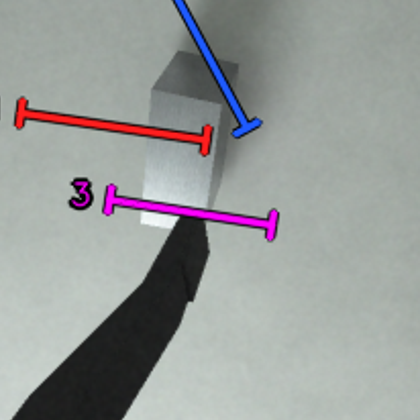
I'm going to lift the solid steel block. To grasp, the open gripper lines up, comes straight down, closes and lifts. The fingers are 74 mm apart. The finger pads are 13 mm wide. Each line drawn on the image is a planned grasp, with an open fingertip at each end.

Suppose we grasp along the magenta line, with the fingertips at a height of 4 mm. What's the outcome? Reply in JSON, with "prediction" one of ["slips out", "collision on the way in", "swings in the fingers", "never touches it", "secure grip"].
{"prediction": "never touches it"}
